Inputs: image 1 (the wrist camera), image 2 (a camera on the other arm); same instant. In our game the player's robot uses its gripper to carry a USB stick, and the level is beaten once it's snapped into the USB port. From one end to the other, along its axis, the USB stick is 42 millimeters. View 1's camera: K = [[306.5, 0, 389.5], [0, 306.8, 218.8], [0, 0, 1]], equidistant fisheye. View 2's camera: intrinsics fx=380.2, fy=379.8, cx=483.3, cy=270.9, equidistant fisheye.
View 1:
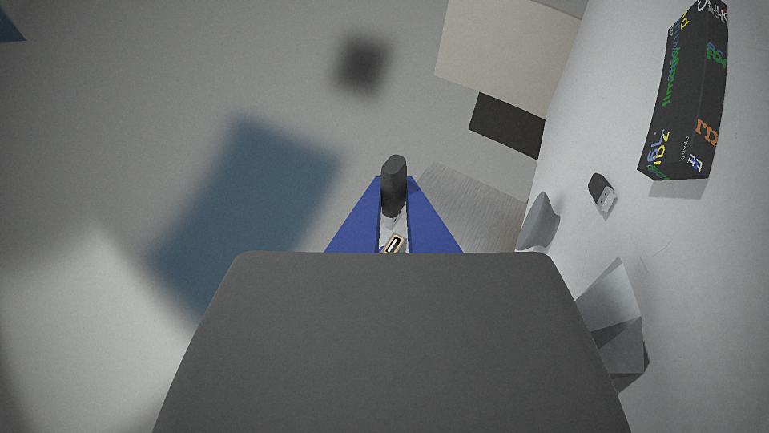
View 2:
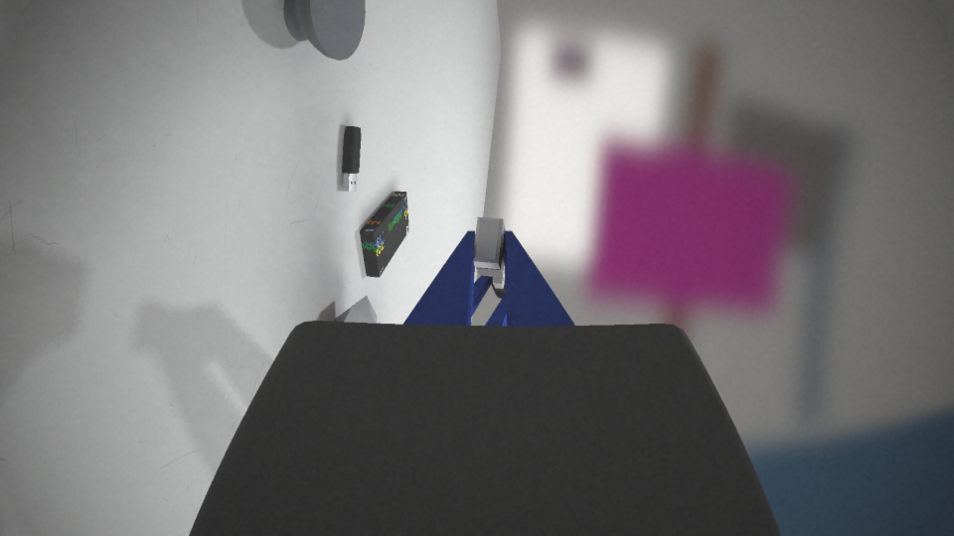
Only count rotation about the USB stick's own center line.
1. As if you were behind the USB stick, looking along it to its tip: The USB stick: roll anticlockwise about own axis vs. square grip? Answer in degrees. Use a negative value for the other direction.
-29

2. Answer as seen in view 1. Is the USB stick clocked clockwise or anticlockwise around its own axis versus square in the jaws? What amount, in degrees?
29° clockwise

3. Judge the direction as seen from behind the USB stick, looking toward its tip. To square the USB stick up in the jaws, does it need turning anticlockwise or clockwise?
Anticlockwise

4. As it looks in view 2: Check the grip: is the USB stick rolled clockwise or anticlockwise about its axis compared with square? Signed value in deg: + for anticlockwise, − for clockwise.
29
